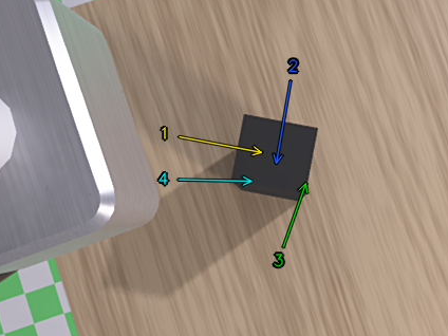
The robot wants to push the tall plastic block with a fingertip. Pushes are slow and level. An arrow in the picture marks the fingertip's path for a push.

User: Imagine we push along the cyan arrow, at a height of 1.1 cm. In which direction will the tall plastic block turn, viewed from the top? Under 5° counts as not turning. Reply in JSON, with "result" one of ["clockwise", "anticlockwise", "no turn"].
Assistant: {"result": "anticlockwise"}
